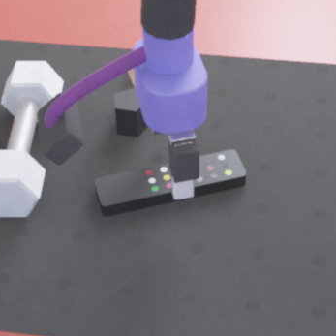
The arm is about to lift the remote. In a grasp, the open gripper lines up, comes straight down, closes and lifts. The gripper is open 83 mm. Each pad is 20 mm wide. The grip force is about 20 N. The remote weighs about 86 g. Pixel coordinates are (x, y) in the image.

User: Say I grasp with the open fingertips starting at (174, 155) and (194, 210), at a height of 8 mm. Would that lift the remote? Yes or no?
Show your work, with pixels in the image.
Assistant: Way in: clear.
The fingers overlap it by 9 mm from their tips.
Width at the pads: 41 mm
Once gripped, the pads press on it head-on.
Weight: about 86 g
Center of mass: (170, 182), 13 mm horizontally from the middle of where it's gripped
The pads can hold that.
Answer: Yes
